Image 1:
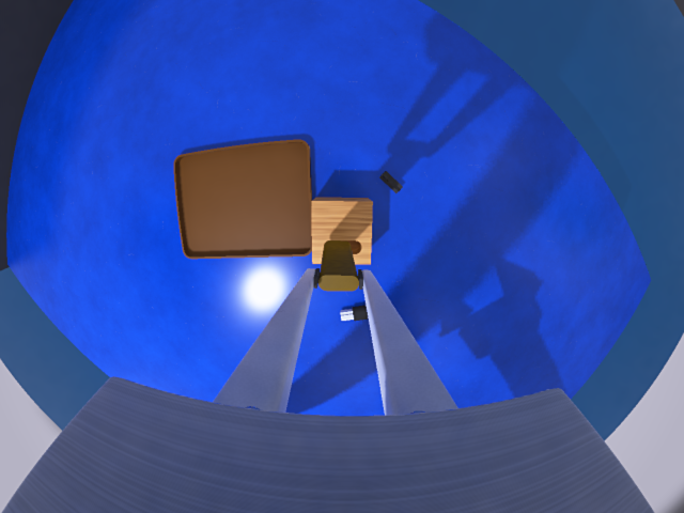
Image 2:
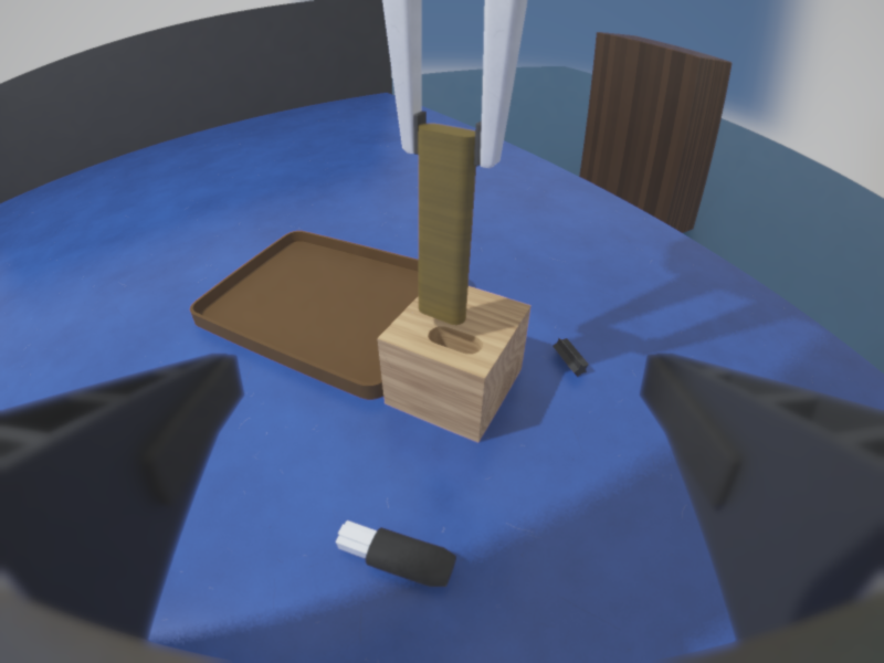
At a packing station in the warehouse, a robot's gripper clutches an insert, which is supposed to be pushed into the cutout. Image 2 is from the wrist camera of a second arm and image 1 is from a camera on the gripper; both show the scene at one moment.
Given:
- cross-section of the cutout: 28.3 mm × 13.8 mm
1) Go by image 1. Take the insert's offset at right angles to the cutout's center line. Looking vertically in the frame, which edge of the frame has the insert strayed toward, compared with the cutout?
The top edge

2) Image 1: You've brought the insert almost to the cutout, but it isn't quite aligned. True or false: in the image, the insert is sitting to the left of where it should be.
True

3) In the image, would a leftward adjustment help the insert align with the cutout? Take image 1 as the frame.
No

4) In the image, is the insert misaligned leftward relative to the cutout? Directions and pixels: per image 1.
Yes
